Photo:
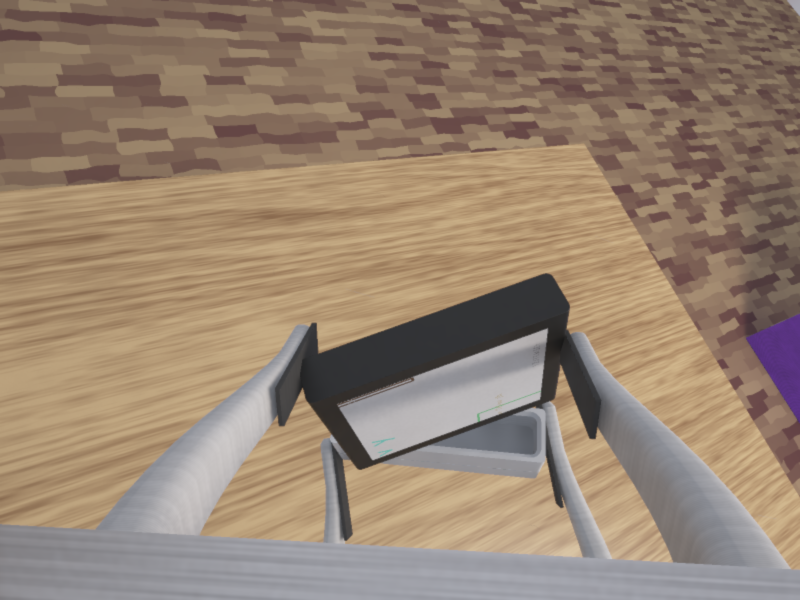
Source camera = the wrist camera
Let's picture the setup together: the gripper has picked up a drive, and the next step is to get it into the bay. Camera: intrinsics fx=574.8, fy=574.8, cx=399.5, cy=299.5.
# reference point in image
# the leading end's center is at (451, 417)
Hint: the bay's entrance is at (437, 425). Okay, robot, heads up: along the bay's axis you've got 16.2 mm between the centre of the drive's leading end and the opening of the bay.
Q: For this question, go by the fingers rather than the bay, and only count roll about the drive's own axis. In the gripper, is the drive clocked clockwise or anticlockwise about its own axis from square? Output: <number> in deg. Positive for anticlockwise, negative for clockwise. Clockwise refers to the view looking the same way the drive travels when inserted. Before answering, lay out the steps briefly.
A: Across its leading end, its midline runs from (351, 453) to (548, 381)
Square in the fingers, that would run from (349, 417) to (559, 417)
So it's rolled about 21° anticlockwise
Answer: 21
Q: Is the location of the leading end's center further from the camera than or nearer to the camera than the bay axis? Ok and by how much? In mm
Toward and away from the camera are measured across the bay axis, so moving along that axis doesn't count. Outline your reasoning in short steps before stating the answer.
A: Leading end at (451, 417), bay at (437, 425)
Gap along the axis ≈ 16.2 mm
Pushed straight in, it lands at (451, 432)
Its miss has a component of 6.8 px nearer to the camera
Scale that way ≈ 2.77 px/mm
Offset = 6.8 / 2.77 = 2.5 mm
Answer: Nearer, 2.5 mm
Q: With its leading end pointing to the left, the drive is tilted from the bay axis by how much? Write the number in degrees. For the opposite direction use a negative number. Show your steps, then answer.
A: Leading end at (451, 417)
50 mm back along its center line: (434, 345)
If it were straight, that would be at (450, 353)
The difference has a component of 15.2 px to the left
At about 3.94 px/mm, that's 15.2 / 3.94 = 3.9 mm
Its rear end leans asin(3.9 / 50) = 4° that way, so its leading end points to the right
Answer: -4
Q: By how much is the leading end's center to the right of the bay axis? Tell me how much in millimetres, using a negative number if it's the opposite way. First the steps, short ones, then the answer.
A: Leading end at (451, 417), bay at (437, 425)
Gap along the axis ≈ 16.2 mm
Pushed straight in, it lands at (451, 432)
Its miss has a component of 13.6 px to the right
Scale that way ≈ 2.83 px/mm
Offset = 13.6 / 2.83 = 4.8 mm
Answer: 4.8
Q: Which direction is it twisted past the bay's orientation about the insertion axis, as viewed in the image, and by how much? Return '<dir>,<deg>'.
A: counterclockwise,25
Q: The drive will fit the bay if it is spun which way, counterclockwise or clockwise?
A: clockwise
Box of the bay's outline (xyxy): [338, 399, 537, 454]
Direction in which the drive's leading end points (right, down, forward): [0.16, 0.54, 0.83]
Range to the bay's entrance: 20.9 cm
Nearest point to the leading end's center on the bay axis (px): (436, 410)
